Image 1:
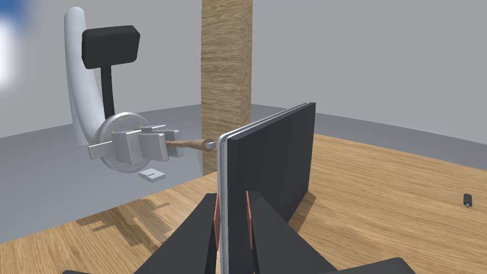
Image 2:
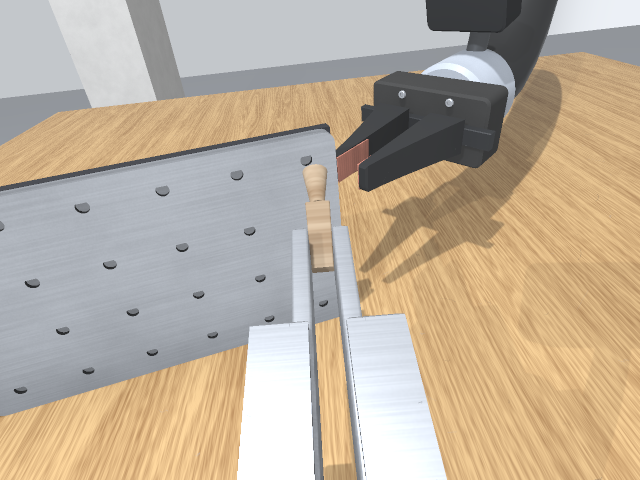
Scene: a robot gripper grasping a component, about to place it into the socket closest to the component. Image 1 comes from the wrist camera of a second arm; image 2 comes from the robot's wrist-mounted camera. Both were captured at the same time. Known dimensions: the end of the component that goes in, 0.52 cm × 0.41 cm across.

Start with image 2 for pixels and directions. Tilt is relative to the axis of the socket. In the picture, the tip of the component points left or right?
right
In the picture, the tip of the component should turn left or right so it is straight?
left
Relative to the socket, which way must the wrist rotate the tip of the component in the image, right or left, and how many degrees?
Left, 13.9 degrees
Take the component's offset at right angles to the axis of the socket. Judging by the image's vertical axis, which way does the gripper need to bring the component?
Down
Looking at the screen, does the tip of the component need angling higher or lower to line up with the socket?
Lower
